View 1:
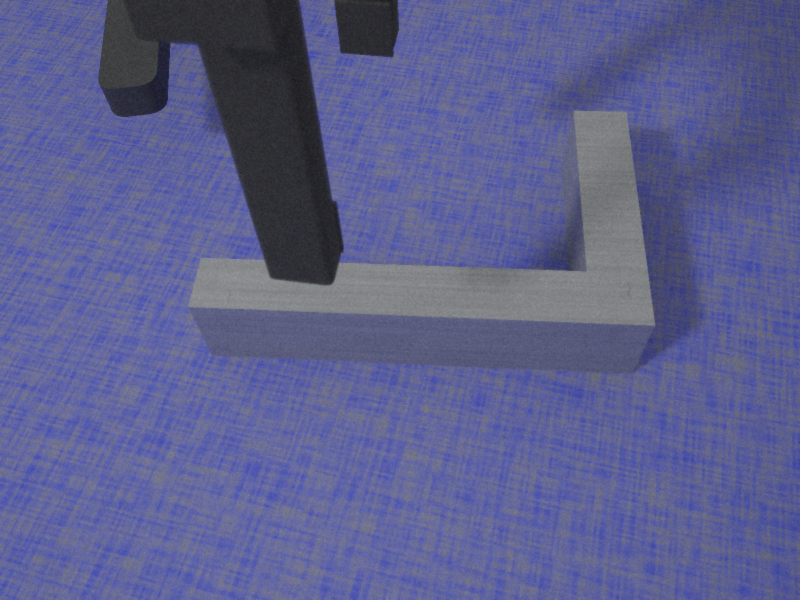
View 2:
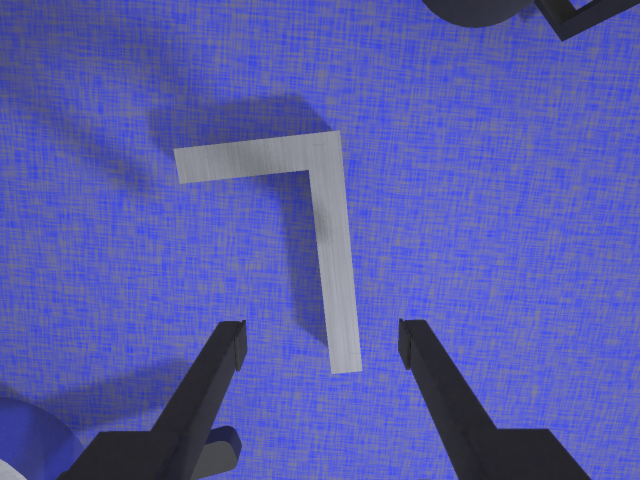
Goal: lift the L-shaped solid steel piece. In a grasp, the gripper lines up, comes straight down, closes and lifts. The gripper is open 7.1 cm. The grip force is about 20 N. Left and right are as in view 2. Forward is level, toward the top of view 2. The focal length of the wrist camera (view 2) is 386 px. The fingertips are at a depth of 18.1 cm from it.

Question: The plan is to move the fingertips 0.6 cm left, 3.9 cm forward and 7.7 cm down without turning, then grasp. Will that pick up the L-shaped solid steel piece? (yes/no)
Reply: yes

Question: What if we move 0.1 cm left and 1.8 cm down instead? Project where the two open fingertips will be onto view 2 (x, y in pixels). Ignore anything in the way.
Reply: (252, 319) and (390, 318)

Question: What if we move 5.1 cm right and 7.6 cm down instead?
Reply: (346, 284) and (453, 284)
